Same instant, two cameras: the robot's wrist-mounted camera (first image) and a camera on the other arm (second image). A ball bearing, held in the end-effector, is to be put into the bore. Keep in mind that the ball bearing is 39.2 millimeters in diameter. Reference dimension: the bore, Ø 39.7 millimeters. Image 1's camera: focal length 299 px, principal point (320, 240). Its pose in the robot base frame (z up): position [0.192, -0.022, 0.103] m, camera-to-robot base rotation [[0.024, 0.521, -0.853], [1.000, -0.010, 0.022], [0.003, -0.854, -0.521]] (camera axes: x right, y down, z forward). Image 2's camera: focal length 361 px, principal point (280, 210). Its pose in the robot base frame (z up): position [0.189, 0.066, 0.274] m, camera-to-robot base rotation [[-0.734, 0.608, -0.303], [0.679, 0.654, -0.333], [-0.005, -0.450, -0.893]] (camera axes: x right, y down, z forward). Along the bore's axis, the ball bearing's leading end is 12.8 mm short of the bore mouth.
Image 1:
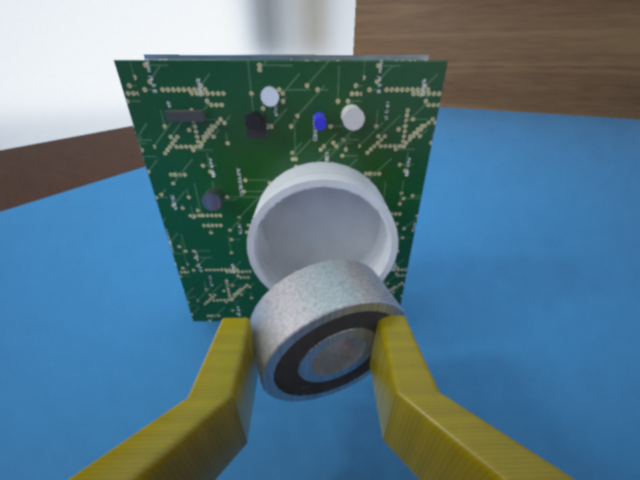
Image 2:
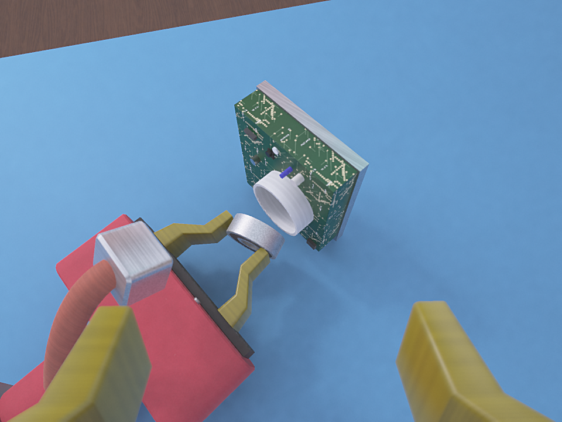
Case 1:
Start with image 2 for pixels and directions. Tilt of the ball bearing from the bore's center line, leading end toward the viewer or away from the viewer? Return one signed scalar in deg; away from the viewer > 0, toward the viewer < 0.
0

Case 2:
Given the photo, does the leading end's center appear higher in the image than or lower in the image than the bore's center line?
lower

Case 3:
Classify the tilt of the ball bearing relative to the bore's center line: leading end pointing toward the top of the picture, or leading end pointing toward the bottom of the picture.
up

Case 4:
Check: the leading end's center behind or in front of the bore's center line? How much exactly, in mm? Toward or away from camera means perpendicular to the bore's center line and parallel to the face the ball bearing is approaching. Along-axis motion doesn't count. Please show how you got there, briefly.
Image 2: leading end at (260, 228), bore at (274, 210)
Image 1: leading end at (319, 313), bore at (322, 251)
Let g be the gap along the axis, d the offset away from image 2's camera, and s the offset downward in image 2
s ≈ 3.2 mm
In image 2 it looks 15.7 mm out along the axis: 0.96 g + 0.29 d = 15.7
In image 1 it looks 17.4 mm out along the axis: 0.55 g + 0.76 d + 0.34 s = 17.4
Solving: g = 12.6 mm, d = 12.3 mm
Answer: 12.3 mm behind
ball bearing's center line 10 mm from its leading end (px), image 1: (332, 342)
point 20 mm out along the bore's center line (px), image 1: (325, 297)
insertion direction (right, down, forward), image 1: [-0.02, -0.52, 0.85]
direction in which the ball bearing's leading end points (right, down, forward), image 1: [-0.36, -0.59, 0.72]
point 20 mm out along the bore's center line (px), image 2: (252, 228)
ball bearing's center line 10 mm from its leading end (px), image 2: (253, 240)
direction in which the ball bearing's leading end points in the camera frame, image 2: [0.46, -0.84, 0.28]
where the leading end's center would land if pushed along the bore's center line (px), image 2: (273, 217)
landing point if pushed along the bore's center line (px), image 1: (318, 283)
